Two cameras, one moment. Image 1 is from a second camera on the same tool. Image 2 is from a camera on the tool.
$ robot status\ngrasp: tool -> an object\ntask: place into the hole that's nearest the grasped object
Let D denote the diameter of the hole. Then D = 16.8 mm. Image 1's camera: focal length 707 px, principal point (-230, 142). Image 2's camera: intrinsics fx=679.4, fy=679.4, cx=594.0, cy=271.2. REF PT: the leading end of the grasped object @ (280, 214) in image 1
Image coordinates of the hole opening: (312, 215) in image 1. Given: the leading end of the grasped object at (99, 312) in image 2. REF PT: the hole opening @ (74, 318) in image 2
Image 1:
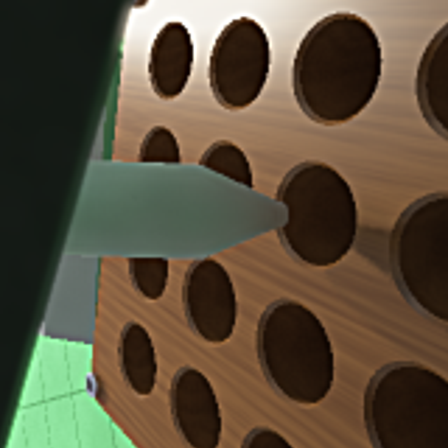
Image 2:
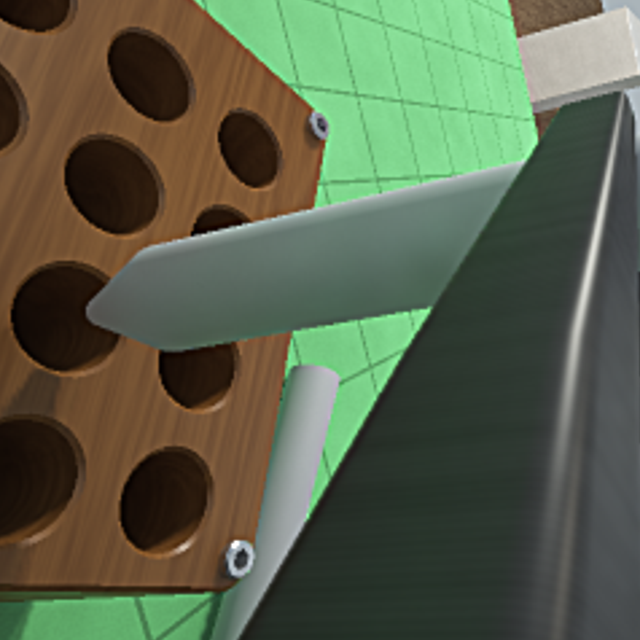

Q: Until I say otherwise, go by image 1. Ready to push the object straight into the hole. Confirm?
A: Yes. It's lined up and straight, so guide it straight in.
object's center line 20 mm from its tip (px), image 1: (161, 210)
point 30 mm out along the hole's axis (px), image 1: (133, 209)
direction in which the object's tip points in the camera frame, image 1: [1.00, 0.03, -0.01]
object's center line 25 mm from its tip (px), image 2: (228, 286)
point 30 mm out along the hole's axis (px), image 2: (226, 287)
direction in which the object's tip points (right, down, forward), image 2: [-0.95, 0.17, 0.28]
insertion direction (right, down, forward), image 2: [-0.95, 0.17, 0.28]
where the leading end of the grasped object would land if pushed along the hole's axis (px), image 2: (74, 317)
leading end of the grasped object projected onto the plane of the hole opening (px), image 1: (311, 215)
